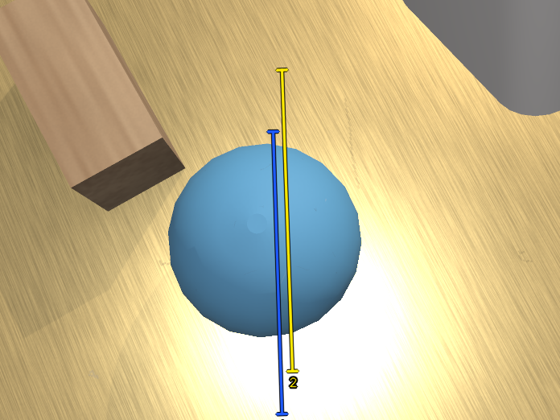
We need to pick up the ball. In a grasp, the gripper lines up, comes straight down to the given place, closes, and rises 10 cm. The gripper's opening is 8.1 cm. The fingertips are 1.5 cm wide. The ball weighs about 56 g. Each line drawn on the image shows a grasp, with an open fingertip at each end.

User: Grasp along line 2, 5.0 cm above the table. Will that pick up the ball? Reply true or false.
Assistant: false
